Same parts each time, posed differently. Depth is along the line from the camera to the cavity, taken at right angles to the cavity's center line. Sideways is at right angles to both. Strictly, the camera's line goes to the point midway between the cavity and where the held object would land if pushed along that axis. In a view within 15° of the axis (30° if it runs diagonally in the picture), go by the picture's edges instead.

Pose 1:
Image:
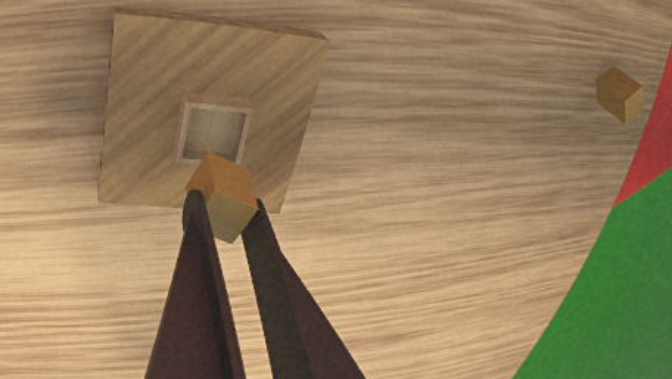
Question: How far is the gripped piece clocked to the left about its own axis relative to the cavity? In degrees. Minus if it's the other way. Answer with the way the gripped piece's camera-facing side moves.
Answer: -18.2

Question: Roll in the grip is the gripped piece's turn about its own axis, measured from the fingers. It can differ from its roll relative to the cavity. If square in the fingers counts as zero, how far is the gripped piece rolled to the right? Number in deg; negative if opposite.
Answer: 11.8

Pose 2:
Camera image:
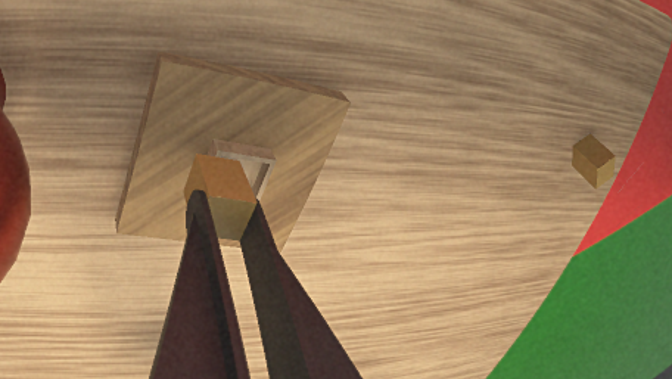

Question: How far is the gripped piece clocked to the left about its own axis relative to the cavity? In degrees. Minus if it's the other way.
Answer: 0.0

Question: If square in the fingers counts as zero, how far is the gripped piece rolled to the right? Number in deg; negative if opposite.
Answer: 0.0
